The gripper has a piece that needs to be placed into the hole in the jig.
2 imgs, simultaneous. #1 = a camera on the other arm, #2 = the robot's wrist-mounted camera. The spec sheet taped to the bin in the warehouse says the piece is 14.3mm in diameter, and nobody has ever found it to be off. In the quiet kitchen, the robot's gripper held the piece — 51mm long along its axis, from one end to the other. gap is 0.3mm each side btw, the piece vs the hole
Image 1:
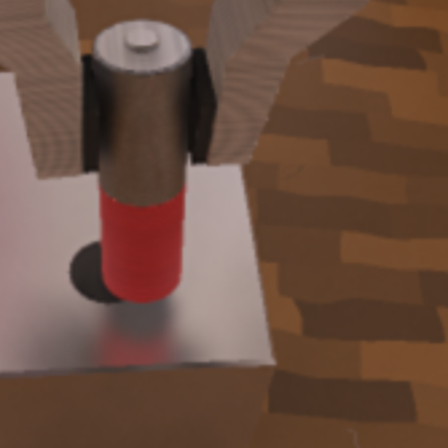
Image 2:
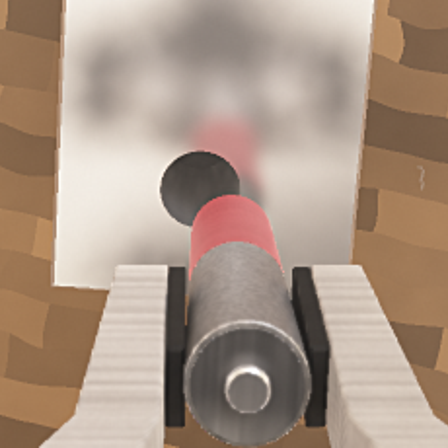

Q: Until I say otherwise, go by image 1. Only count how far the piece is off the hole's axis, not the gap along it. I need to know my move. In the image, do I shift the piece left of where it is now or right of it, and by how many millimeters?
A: Left of it, 6.3 mm

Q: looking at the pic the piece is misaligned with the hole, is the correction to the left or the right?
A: to the left

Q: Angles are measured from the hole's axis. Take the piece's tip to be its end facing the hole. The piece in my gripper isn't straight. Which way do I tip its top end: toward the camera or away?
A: Toward the camera.

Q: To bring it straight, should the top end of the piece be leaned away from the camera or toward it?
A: Lean it 7 degrees toward the camera.

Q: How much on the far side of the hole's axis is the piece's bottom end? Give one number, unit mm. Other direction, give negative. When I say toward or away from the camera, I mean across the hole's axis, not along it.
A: -4.8

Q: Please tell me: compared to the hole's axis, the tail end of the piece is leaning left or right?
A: Left
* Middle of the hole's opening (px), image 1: (108, 270)
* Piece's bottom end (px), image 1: (142, 274)
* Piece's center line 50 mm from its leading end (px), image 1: (142, 45)
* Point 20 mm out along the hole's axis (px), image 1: (107, 205)
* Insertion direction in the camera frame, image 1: [-0.01, 0.42, 0.91]
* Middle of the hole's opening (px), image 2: (200, 189)
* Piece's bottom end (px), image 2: (231, 234)
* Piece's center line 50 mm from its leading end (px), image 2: (247, 385)
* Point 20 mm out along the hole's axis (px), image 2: (200, 241)
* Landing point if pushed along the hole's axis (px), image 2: (230, 219)
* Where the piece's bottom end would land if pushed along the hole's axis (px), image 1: (141, 292)

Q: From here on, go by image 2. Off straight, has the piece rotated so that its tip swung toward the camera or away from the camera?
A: Away from the camera

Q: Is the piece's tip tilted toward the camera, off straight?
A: No.

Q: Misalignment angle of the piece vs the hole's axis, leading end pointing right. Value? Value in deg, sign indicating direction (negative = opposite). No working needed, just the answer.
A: 0
